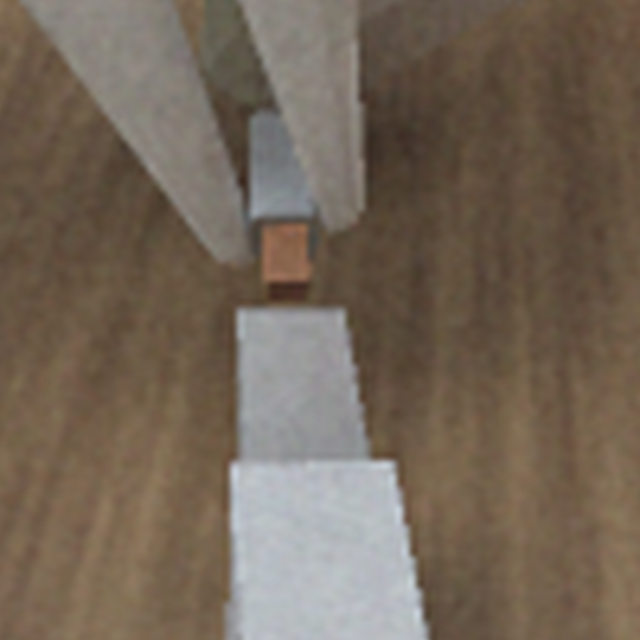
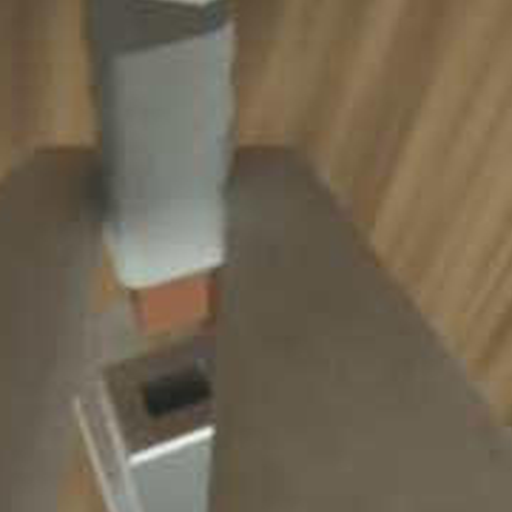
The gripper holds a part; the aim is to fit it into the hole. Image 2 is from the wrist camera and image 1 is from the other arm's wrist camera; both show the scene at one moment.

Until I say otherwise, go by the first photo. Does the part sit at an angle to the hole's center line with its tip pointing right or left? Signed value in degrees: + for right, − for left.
-2
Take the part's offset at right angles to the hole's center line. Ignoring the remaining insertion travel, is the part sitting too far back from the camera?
Yes.
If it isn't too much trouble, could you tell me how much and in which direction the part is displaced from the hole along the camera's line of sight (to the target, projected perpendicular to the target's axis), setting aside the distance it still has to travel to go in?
1 mm away from the camera
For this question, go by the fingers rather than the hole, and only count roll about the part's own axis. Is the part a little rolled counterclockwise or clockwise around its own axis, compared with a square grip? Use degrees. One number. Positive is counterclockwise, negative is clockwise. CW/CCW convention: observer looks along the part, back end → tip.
+20
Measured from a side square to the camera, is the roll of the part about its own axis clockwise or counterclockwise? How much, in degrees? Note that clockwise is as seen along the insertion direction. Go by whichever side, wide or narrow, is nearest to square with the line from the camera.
Unclear from this view: somewhere between 30° clockwise and 7° counterclockwise. I'd look again from closer, or from another side.
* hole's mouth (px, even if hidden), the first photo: (288, 343)
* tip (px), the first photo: (286, 291)
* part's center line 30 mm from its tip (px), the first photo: (279, 149)
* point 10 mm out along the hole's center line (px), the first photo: (281, 285)
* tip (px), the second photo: (169, 314)
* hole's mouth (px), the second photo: (175, 391)
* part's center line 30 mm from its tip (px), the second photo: (159, 62)
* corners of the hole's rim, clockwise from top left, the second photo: (137, 385), (199, 362), (213, 396), (150, 420)
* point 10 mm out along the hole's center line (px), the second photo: (167, 336)
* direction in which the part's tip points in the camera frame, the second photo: [-0.05, 0.53, 0.85]
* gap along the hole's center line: 11 mm
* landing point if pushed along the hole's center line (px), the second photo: (177, 375)
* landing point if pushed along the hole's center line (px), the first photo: (294, 352)
